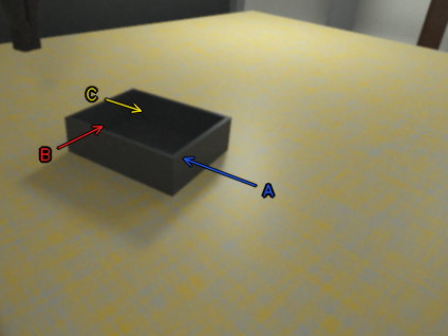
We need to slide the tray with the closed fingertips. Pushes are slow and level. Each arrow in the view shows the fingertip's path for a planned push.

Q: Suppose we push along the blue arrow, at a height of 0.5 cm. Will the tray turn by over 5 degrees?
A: No.
